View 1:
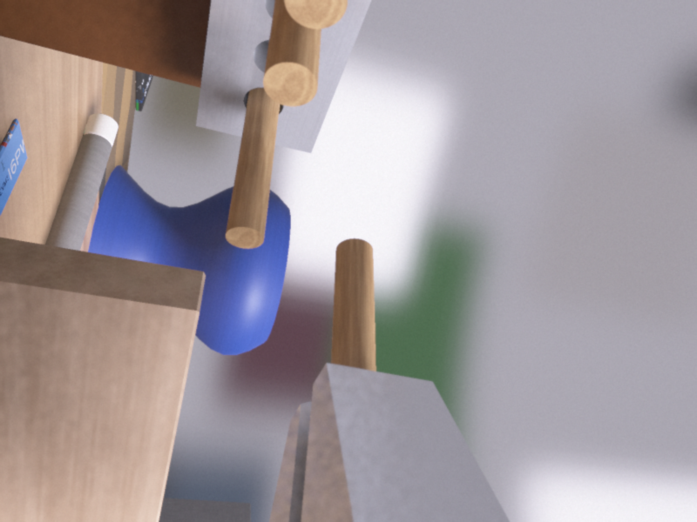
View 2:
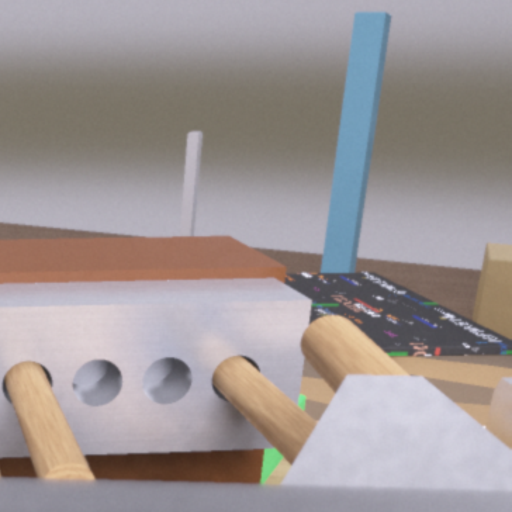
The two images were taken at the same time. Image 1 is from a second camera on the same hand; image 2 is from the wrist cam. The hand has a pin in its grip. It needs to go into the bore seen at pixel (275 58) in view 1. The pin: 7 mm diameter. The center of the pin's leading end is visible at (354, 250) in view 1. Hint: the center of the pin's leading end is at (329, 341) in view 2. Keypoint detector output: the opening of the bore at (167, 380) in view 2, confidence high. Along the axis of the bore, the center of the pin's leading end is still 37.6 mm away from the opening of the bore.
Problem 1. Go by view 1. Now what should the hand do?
Swing the pin's tail end 8° farther from the camera, pivoting on its tip. Shift the pin 17.6 mm left and 11.7 mm closer to the camera. Then guide it straight in.
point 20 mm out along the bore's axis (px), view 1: (265, 129)
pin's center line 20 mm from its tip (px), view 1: (353, 344)
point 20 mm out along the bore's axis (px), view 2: (207, 429)
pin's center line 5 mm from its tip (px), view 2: (343, 356)
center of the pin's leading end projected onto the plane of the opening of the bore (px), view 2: (220, 269)
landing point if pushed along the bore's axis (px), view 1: (355, 110)
